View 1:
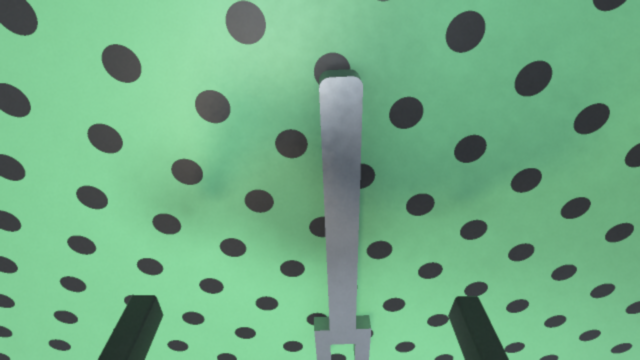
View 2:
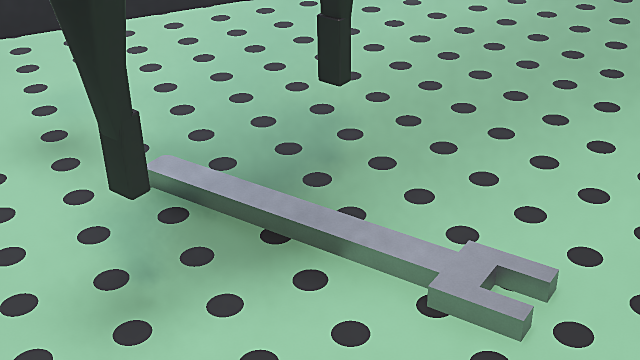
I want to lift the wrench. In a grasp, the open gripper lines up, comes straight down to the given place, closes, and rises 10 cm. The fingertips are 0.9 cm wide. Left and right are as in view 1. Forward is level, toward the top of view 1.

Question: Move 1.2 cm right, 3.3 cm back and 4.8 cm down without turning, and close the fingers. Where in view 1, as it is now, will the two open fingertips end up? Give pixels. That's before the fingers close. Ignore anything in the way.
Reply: [233, 265] and [429, 266]

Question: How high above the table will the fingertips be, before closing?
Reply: 0.2 cm

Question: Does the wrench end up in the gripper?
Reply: Yes.
